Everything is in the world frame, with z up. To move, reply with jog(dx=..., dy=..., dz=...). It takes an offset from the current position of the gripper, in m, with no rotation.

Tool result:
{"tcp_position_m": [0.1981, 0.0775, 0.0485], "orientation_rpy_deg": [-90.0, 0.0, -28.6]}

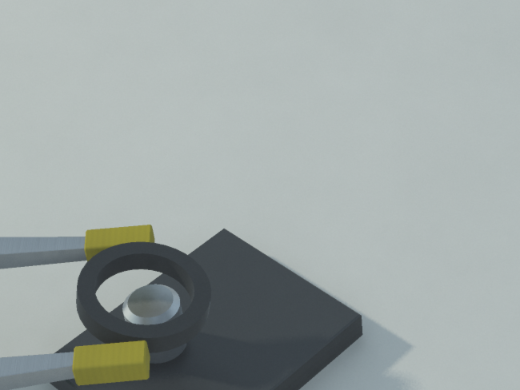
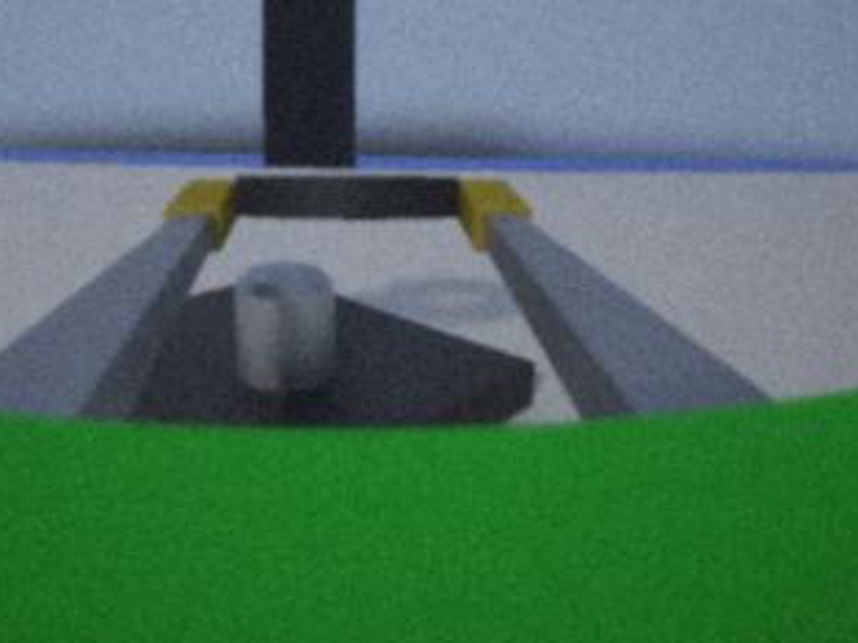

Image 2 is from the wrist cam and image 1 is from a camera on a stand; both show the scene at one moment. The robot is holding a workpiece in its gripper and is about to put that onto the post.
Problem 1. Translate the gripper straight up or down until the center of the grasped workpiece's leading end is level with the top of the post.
jog(dx=0.0000, dy=0.0000, dz=-0.0115)
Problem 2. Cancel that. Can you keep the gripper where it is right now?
jog(dx=0.0000, dy=0.0000, dz=0.0000)
